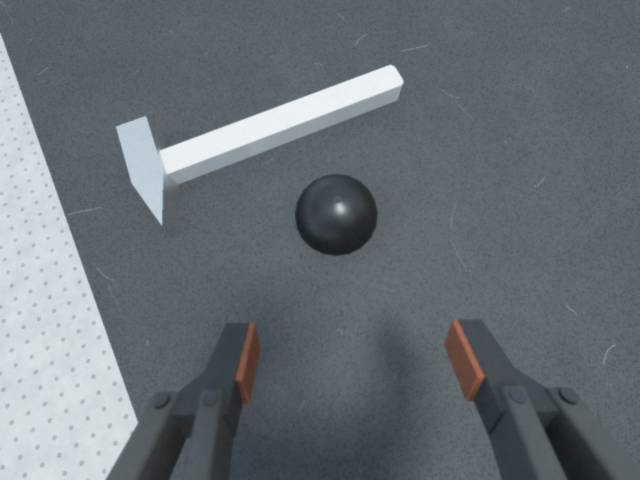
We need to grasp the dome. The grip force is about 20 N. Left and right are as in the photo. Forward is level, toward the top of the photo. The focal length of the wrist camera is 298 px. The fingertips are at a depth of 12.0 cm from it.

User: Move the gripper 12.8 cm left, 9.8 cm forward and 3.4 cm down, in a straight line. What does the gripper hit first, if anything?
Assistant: Nothing
